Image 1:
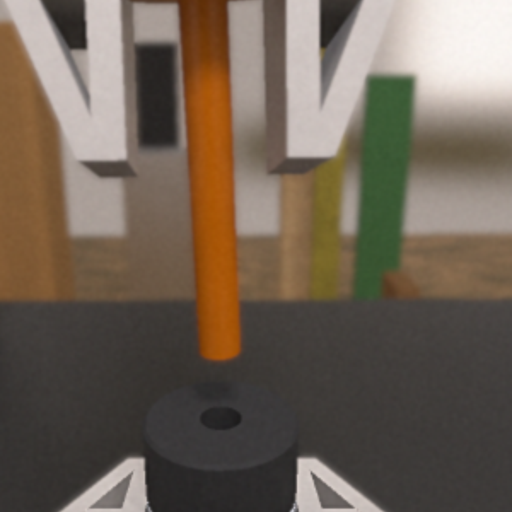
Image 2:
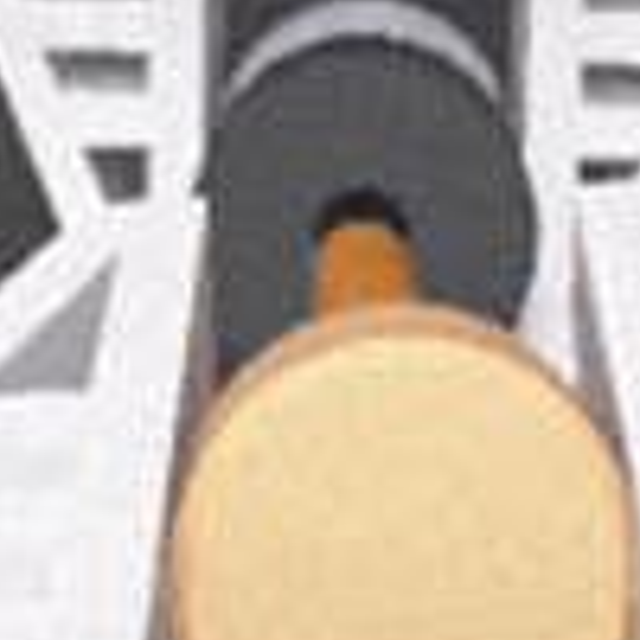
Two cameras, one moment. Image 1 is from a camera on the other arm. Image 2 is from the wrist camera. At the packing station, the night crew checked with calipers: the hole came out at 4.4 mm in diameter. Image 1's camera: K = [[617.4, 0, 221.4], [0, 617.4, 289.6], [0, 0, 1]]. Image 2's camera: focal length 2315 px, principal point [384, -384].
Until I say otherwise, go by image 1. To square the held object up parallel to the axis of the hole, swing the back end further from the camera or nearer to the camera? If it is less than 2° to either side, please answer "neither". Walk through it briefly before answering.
If it were straight, the held object would be seen about 63° from end-on
It's seen about 63° from end-on
Its back end leans 63 - 63 = 0°
=> neither
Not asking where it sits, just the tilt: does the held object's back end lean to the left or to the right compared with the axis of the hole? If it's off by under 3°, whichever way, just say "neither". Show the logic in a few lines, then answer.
Tip at [220, 350]
30 mm back along its center line: [204, 24]
If it were straight, that would be at [217, 24]
The difference has a component of 13.2 px to the left
At about 12.11 px/mm, that's 13.2 / 12.11 = 1.1 mm
Its back end leans asin(1.1 / 30) = 2° that way, so its tip points to the right
=> neither
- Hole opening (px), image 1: [220, 418]
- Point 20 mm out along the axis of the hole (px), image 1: [219, 233]
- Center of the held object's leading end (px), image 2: [362, 272]
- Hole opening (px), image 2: [362, 235]
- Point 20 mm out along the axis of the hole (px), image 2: [360, 349]
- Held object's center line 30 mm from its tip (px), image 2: [395, 501]
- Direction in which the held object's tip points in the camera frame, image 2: [-0.04, 0.06, 1.00]
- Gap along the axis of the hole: 8.0 mm
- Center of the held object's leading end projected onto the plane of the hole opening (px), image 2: [363, 233]
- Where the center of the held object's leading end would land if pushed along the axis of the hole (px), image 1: [220, 418]
